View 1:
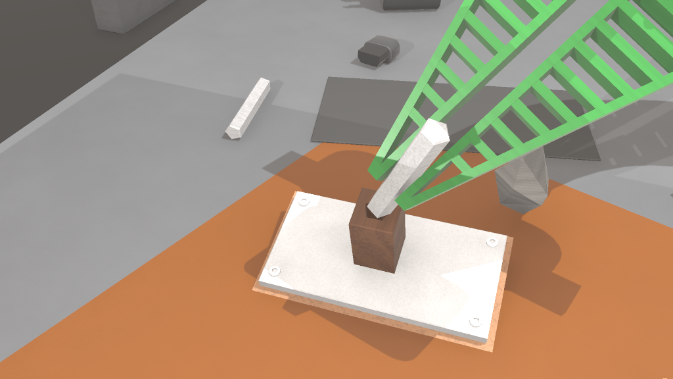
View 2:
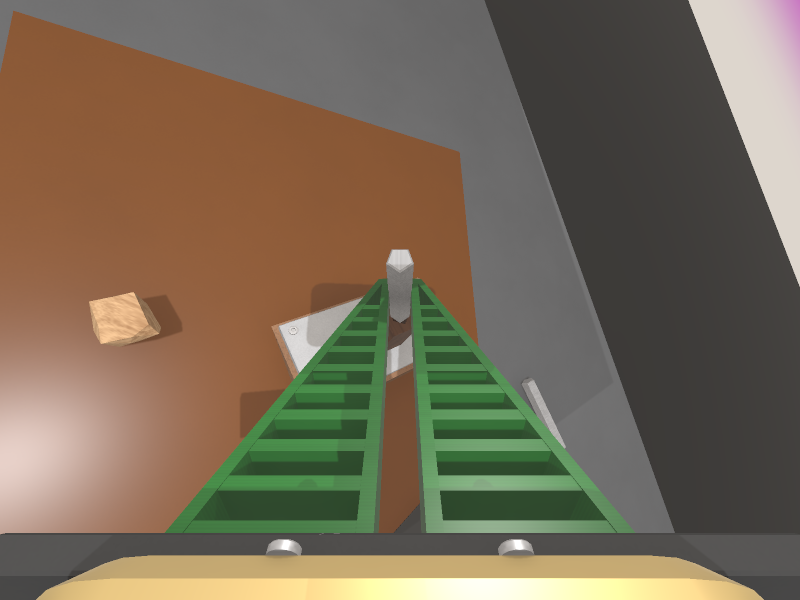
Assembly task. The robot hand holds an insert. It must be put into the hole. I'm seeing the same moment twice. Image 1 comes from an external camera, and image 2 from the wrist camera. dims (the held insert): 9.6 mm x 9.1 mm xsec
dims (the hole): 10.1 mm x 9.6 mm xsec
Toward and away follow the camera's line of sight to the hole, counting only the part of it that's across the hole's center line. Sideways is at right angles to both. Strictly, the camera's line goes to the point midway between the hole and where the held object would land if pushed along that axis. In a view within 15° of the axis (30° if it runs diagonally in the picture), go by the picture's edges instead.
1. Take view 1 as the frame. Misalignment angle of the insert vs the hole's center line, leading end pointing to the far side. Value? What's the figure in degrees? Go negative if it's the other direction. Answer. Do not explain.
11.0
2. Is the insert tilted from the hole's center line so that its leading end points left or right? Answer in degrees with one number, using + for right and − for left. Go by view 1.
-19.1
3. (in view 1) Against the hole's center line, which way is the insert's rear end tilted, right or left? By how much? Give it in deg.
right, 19.1°
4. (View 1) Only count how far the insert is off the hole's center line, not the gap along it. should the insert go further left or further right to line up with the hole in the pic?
further left
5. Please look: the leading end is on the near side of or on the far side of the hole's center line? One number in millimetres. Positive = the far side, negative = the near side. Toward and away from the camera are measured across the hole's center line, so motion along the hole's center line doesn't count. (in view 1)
-0.2
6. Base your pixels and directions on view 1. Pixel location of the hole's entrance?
(377, 209)
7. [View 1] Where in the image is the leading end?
(378, 207)
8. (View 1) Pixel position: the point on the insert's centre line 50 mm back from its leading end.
(427, 143)
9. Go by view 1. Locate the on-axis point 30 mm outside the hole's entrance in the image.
(373, 160)
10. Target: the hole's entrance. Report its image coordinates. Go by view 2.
(399, 314)
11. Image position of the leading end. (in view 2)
(400, 313)
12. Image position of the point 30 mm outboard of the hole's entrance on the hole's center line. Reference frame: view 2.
(424, 286)
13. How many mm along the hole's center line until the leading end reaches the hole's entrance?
1.8 mm
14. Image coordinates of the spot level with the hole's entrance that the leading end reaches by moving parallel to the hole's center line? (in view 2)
(398, 315)
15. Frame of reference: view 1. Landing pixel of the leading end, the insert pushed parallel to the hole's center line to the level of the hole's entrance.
(379, 209)
